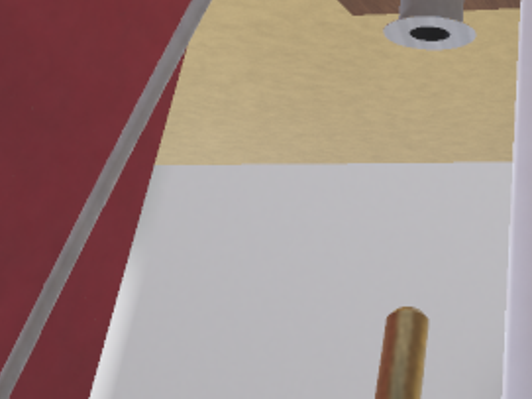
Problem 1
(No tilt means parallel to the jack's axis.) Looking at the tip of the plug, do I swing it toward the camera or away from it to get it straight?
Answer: Toward

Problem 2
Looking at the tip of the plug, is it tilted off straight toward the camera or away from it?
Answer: Away

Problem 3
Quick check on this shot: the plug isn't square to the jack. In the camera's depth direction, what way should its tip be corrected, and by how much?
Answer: Toward the camera, 21°
